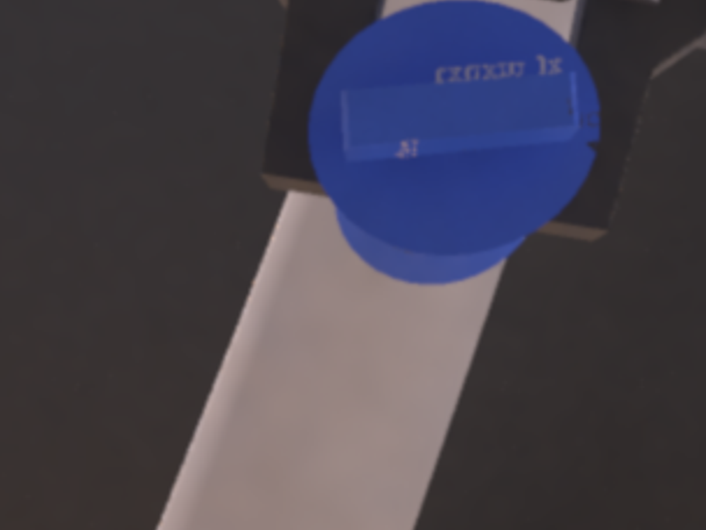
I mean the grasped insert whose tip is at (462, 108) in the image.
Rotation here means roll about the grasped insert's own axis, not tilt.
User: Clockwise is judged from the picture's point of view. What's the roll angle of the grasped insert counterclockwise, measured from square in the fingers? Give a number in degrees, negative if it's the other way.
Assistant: 16
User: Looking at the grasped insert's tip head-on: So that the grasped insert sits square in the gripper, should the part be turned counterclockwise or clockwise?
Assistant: Clockwise
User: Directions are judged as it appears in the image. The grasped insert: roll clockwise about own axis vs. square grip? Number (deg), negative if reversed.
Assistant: -16
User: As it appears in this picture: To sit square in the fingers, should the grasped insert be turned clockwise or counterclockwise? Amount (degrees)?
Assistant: Clockwise, 16°
